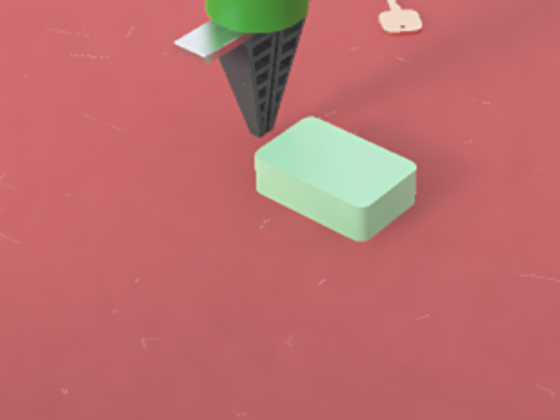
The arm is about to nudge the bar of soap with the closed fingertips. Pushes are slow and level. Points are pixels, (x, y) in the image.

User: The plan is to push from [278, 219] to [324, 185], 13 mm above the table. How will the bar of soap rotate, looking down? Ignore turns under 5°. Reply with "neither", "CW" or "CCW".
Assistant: neither
